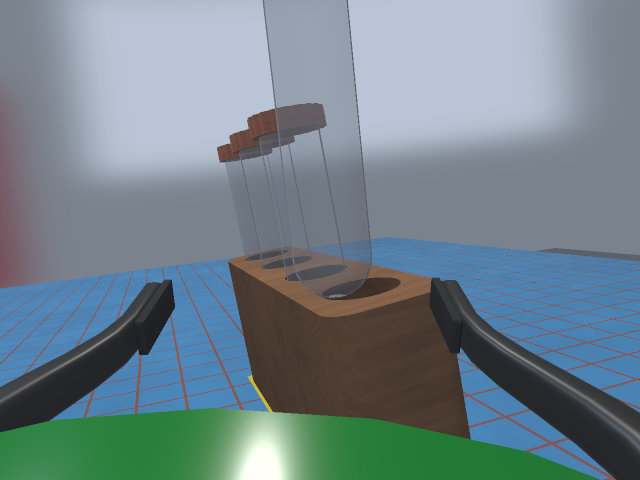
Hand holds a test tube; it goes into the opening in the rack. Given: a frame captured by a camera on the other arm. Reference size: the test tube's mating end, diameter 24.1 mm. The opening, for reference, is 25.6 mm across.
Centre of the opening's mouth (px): [360, 288]
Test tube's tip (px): [336, 296]
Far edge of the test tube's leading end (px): [336, 294]
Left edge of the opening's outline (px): [321, 295]
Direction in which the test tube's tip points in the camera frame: [0.11, 0.99, 0.13]

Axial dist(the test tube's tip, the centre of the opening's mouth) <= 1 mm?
Yes
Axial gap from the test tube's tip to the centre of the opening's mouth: 0.3 mm
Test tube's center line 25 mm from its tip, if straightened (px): [321, 216]
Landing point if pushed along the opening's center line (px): [336, 297]

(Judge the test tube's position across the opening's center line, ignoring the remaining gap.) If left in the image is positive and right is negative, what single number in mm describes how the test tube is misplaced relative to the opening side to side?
+8.0 mm

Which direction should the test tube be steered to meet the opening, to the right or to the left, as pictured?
It should be steered to the right.

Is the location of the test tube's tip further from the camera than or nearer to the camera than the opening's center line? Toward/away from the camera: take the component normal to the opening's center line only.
Nearer

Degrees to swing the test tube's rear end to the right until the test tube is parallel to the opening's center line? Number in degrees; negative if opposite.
-5

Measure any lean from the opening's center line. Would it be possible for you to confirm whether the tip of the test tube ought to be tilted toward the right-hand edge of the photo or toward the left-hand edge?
It ought to be tilted toward the right-hand edge.
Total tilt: 5°
